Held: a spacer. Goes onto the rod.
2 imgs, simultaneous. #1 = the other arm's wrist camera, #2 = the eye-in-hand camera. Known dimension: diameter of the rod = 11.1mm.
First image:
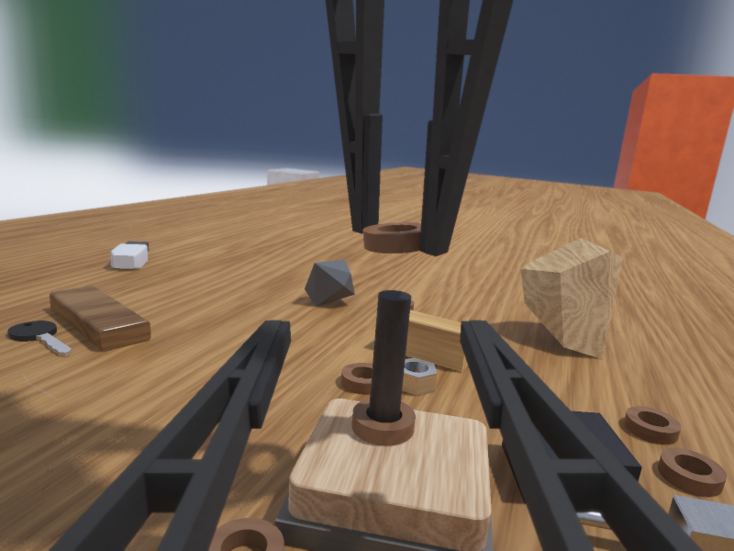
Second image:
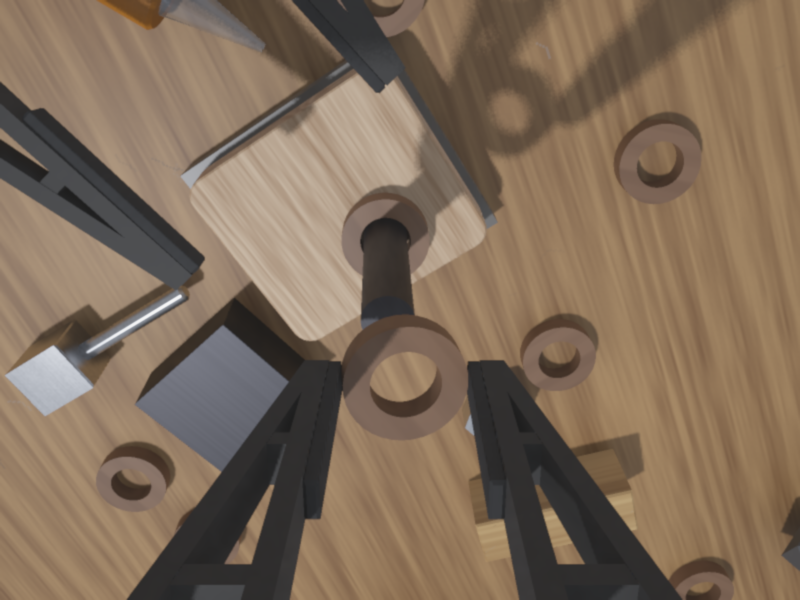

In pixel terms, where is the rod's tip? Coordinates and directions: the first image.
[394, 295]
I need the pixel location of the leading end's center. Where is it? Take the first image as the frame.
[397, 246]
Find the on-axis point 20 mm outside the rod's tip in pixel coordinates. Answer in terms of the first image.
[400, 236]
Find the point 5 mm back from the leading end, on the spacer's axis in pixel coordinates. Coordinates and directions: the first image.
[397, 231]
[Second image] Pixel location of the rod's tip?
[387, 320]
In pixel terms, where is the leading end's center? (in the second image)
[401, 370]
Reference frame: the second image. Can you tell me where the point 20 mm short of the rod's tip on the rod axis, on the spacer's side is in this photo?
[389, 371]
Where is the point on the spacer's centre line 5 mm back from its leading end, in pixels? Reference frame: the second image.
[405, 382]
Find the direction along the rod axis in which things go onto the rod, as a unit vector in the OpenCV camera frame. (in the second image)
[-0.03, -0.43, 0.90]
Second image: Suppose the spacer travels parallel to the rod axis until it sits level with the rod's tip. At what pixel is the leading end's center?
[399, 329]
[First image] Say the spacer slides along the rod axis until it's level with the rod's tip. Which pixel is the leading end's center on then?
[393, 292]
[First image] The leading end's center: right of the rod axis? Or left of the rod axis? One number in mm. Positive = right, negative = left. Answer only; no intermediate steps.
-0.5
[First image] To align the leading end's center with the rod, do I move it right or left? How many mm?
0.5 mm right
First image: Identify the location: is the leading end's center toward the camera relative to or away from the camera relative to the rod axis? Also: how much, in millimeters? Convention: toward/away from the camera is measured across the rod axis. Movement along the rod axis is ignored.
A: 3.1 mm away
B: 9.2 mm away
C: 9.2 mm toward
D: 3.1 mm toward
A
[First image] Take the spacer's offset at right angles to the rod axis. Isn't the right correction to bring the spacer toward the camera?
Yes
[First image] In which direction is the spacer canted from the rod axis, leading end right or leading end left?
Right
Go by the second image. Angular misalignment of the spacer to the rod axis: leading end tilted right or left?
Left
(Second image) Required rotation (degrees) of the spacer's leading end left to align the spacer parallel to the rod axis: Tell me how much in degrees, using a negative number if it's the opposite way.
-6
